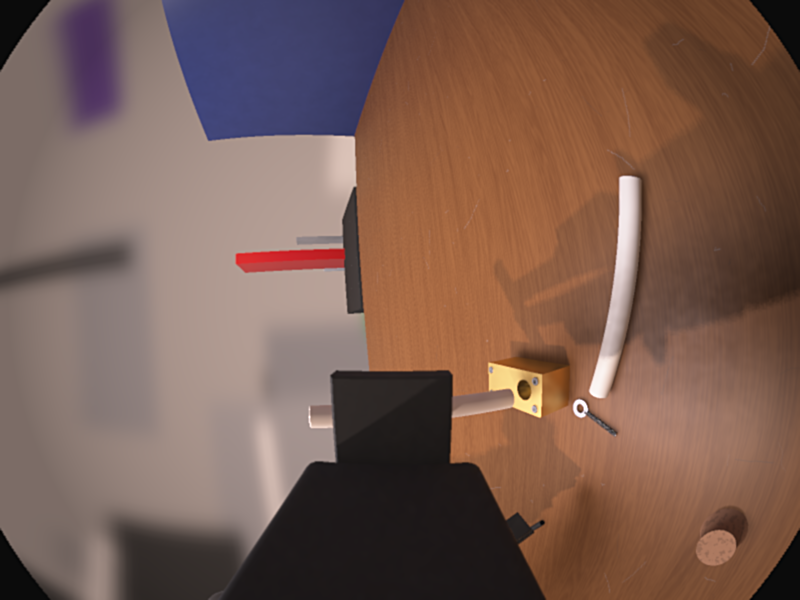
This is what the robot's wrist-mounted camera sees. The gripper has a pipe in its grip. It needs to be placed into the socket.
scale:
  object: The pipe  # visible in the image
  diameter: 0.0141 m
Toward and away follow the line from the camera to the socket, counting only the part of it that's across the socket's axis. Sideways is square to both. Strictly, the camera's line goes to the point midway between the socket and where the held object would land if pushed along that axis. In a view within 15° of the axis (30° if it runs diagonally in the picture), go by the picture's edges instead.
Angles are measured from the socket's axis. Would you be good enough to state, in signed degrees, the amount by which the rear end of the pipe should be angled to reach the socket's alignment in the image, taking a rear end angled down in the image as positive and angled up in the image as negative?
+6°

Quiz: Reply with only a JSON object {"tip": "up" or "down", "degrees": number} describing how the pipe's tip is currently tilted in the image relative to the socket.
{"tip": "down", "degrees": 6}

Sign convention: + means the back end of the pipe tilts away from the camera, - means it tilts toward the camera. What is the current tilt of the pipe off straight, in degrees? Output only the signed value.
+6

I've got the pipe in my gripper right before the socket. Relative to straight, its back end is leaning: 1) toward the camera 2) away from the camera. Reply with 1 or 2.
2

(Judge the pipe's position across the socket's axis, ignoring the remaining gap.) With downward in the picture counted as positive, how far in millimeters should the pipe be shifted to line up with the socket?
-2 mm

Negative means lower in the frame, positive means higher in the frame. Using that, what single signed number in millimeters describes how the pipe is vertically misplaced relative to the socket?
-2 mm
